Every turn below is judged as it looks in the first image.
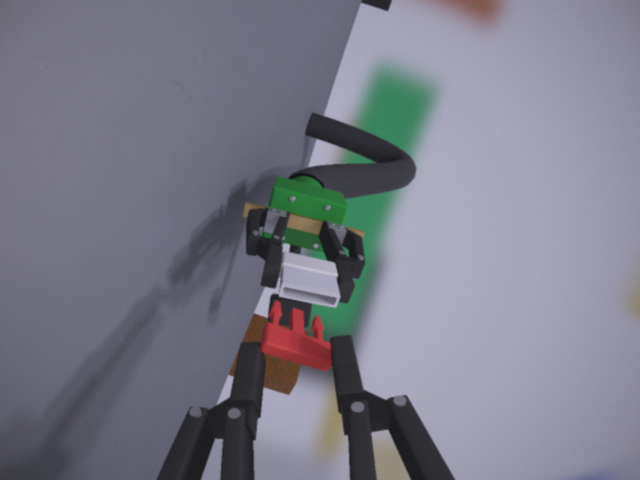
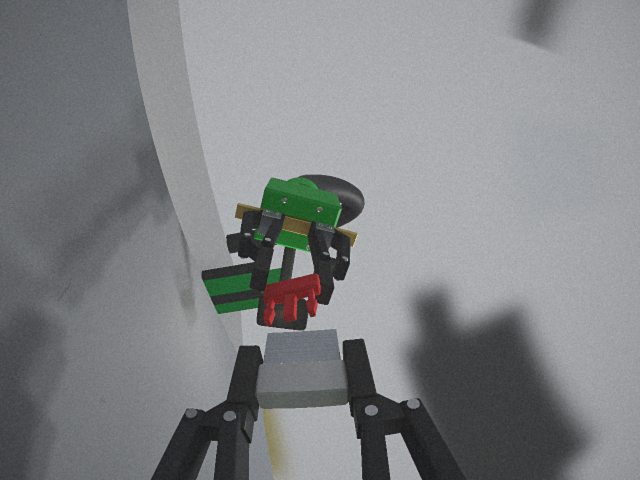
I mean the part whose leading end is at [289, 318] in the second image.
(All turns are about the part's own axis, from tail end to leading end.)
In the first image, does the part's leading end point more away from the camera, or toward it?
away
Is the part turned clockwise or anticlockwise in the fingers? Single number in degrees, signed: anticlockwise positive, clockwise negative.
-30.4
